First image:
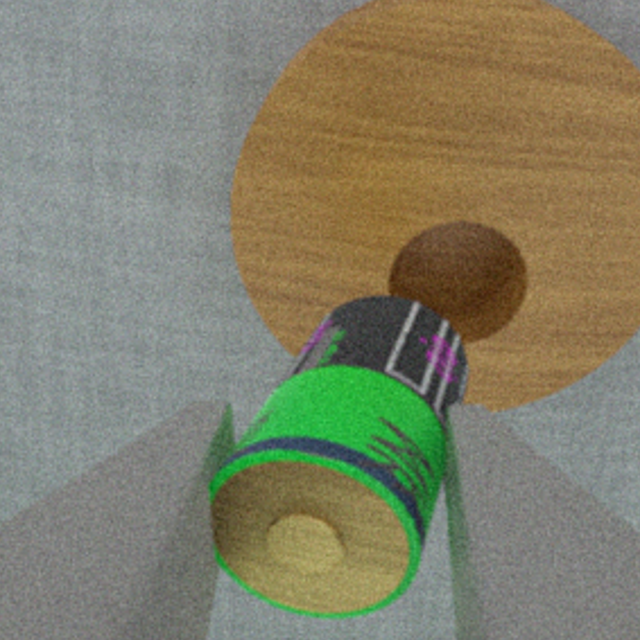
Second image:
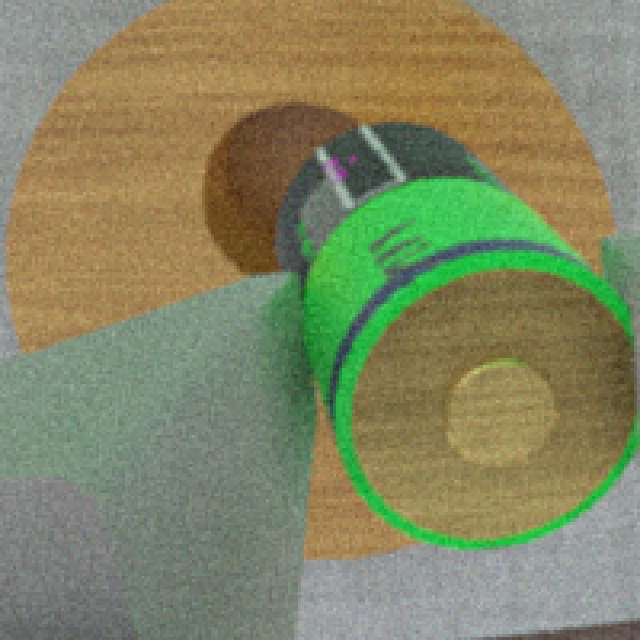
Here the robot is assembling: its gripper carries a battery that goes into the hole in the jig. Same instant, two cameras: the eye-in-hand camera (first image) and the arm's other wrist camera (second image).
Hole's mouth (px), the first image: [458, 284]
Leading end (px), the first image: [387, 366]
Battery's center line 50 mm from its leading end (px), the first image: [325, 501]
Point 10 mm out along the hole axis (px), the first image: [461, 302]
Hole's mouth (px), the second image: [298, 198]
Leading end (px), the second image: [390, 233]
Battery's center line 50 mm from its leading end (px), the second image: [473, 367]
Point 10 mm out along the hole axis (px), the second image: [292, 212]
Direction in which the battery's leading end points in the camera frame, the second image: [-0.20, -0.27, 0.94]
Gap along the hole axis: 3.7 cm
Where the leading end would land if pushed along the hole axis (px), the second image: [395, 177]
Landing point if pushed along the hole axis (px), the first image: [387, 291]
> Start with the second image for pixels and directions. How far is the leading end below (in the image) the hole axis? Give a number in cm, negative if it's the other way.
-0.4
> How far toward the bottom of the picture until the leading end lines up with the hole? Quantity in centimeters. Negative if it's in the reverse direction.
0.4
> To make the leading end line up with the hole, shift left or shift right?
Left
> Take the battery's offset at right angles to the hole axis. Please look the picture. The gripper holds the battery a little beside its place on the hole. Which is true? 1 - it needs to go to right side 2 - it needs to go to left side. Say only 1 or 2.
2
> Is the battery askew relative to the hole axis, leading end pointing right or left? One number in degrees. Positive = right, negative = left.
-11
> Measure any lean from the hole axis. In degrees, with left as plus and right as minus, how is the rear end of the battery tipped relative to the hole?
-11°
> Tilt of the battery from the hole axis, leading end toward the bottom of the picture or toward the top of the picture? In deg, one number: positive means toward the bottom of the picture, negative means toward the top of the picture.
-2
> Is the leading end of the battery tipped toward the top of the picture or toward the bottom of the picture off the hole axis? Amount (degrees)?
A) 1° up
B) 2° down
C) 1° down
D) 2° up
D
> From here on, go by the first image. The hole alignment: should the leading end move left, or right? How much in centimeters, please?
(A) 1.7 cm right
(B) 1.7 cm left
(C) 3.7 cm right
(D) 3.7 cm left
A
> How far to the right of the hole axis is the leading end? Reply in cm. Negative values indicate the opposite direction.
-1.7
